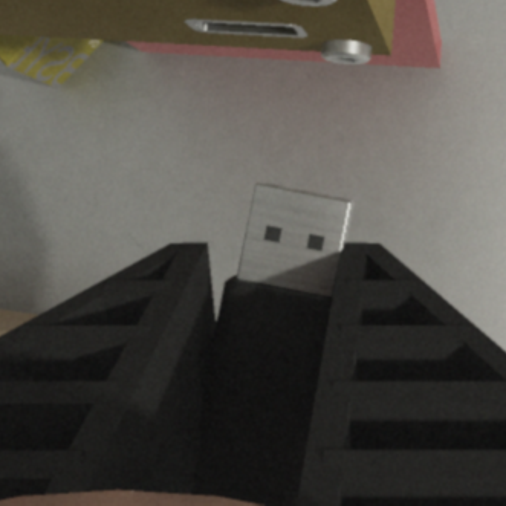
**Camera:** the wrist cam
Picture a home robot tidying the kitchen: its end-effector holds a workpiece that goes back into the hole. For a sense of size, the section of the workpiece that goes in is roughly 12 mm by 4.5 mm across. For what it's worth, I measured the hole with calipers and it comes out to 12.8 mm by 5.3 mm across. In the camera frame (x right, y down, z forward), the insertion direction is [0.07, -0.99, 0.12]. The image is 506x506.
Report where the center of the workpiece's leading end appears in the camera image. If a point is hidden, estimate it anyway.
[305, 191]
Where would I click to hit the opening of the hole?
[246, 28]
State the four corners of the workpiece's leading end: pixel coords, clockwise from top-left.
[255, 182], [261, 181], [354, 200], [352, 201]
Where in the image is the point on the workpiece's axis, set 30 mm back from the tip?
[257, 432]
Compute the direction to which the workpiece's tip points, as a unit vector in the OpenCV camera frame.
[0.19, -0.98, 0.03]
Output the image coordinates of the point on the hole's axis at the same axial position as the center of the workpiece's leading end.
[232, 187]
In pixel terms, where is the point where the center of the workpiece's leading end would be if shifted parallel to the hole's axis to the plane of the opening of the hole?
[318, 31]
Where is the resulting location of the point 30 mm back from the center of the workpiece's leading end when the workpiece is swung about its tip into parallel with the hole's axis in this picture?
[285, 441]
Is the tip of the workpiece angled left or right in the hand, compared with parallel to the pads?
right
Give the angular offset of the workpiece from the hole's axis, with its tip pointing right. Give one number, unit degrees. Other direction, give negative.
+7
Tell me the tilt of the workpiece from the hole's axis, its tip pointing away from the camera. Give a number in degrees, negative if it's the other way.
-6
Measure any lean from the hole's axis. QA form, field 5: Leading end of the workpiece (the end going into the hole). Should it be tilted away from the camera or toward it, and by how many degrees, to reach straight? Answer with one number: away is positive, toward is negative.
6°
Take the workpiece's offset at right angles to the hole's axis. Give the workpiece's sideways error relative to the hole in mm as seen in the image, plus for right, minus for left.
+9 mm
